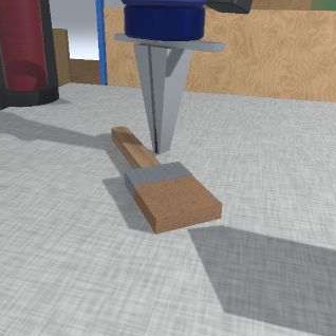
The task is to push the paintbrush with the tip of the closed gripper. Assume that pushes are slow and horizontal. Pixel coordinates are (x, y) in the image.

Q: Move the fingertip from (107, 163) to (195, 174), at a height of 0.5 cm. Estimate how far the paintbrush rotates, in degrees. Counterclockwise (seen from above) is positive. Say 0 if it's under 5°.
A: -40
